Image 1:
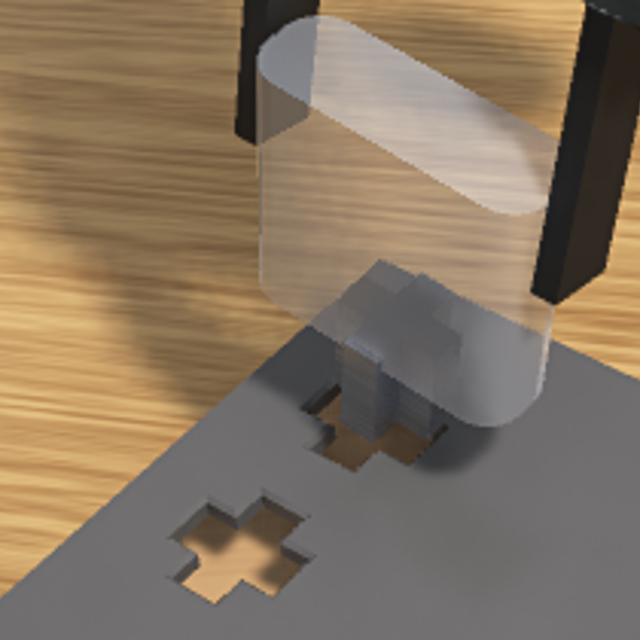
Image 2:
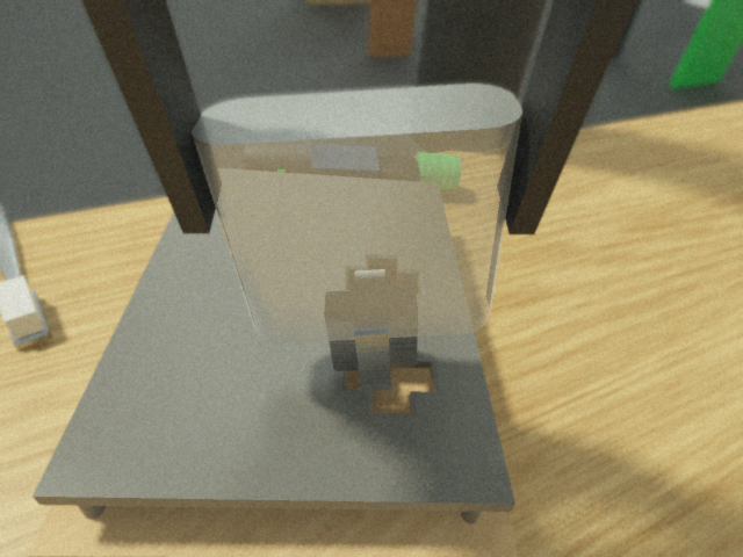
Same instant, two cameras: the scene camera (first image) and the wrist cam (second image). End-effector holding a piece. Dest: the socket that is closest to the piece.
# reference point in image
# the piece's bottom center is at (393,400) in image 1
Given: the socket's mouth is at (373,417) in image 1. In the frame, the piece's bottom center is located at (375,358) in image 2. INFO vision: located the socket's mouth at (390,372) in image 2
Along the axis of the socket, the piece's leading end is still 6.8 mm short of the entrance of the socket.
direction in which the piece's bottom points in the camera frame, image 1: [-0.02, 0.53, 0.85]
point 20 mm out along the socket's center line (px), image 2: (399,325)
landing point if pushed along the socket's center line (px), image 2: (372,373)
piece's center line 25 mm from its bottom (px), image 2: (370,293)
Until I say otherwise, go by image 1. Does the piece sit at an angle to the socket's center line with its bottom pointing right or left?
left
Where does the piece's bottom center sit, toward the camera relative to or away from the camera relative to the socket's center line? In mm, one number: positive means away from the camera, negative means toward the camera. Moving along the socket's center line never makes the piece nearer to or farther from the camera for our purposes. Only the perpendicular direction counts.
-3.1
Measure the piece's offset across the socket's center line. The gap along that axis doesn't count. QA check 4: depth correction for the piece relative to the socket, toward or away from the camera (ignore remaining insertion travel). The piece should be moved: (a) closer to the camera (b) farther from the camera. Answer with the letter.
b
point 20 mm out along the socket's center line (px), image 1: (365,340)
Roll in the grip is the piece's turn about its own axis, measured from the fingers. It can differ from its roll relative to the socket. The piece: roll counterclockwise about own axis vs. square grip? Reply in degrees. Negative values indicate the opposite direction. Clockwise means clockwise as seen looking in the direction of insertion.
0
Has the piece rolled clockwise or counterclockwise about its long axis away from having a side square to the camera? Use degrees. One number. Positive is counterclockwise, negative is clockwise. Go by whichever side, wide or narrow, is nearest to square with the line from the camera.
-35
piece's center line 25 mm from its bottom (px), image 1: (400,308)
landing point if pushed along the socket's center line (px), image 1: (396,426)
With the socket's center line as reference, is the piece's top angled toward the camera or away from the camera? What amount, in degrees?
toward, 6°
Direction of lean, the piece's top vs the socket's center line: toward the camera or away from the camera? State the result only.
toward
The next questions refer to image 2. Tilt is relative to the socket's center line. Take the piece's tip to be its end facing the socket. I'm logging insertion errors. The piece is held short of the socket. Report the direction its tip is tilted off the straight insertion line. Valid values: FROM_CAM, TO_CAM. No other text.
FROM_CAM
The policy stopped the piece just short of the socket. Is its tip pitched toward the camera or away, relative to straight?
Its tip is pitched away from the camera.
